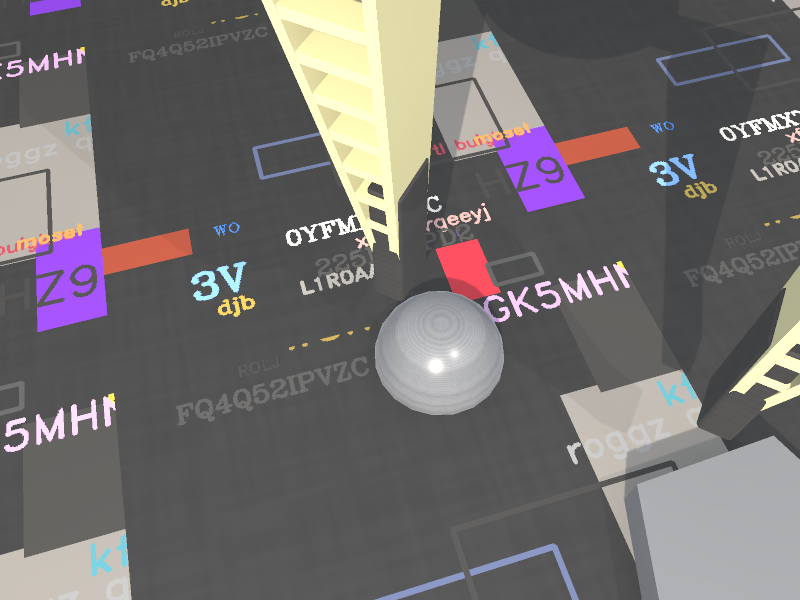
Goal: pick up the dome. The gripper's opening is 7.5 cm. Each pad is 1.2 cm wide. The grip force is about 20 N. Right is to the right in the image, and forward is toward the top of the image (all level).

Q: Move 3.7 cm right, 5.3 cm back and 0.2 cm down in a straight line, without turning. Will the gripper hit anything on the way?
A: No
